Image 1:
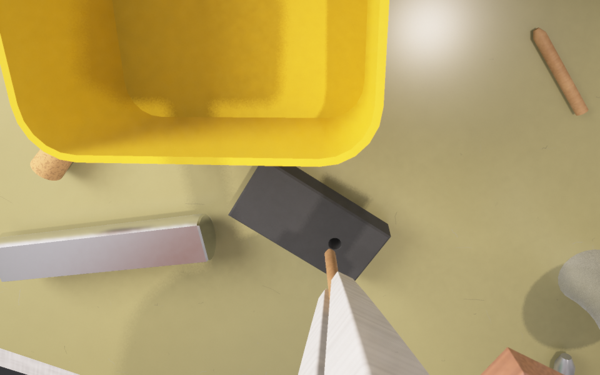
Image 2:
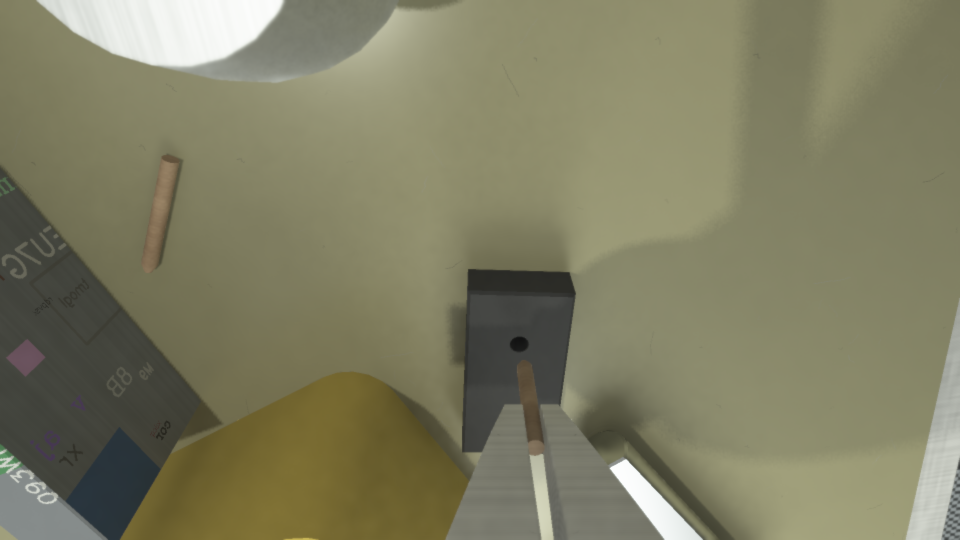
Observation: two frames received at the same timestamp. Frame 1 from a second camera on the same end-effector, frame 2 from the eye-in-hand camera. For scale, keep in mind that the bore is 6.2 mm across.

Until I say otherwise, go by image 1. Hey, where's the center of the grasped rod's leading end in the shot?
(329, 250)
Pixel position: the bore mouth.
(334, 243)
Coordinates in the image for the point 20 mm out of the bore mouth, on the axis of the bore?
(333, 265)
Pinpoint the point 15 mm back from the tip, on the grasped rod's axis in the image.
(332, 268)
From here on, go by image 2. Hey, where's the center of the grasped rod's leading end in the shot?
(523, 362)
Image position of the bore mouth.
(519, 344)
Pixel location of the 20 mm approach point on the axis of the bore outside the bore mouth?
(524, 383)
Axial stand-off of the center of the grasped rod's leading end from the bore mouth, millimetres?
7.3 mm
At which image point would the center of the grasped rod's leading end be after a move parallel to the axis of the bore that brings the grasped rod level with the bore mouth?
(522, 349)
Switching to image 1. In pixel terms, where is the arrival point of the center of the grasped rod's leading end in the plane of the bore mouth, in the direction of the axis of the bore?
(330, 243)
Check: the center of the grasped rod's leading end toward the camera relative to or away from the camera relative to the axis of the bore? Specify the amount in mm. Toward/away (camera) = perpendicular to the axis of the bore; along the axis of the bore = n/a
0.1 mm toward
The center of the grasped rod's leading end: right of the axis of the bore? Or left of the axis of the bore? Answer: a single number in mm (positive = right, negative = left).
-2.3
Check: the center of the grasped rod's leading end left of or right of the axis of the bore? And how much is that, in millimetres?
2.3 mm left
